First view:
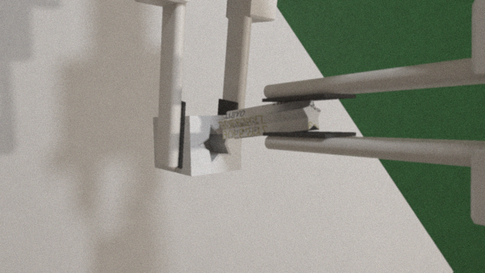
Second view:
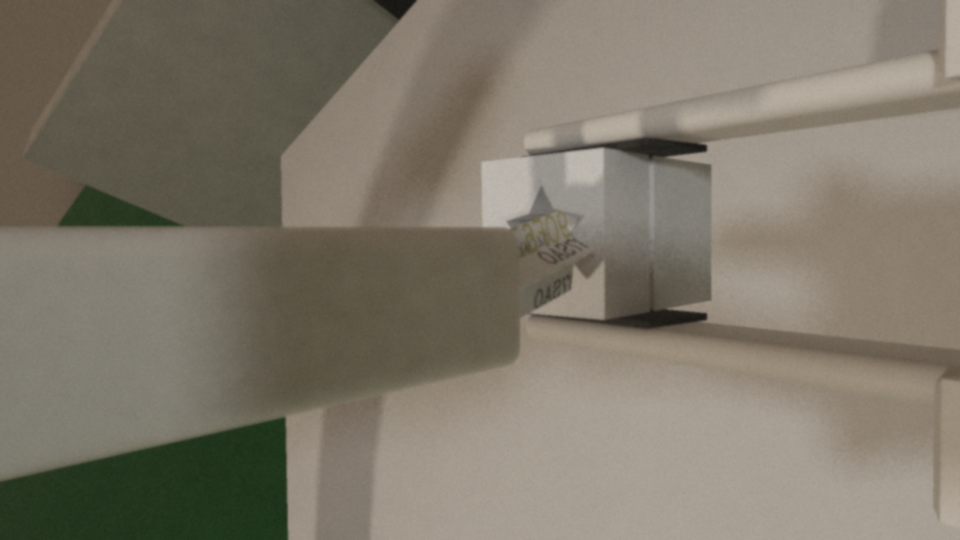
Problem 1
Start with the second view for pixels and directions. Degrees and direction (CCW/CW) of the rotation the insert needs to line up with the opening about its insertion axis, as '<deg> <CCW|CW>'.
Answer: 19 CCW
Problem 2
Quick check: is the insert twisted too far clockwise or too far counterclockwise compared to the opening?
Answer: clockwise
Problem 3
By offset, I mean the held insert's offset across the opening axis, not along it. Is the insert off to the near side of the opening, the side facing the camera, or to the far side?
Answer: near
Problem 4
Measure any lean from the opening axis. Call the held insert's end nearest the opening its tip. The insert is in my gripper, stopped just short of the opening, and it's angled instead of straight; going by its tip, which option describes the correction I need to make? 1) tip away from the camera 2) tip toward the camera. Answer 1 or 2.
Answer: 2
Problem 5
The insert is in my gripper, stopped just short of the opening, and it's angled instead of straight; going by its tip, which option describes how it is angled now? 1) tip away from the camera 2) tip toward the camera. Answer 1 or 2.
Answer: 1
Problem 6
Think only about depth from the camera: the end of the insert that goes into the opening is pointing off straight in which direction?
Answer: Away from the camera
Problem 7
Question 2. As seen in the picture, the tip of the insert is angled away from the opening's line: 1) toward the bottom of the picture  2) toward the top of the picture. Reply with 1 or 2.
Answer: 2
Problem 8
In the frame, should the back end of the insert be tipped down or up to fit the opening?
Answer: up
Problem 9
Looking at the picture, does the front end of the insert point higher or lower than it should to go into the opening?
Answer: higher
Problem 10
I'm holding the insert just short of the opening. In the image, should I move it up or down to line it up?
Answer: up
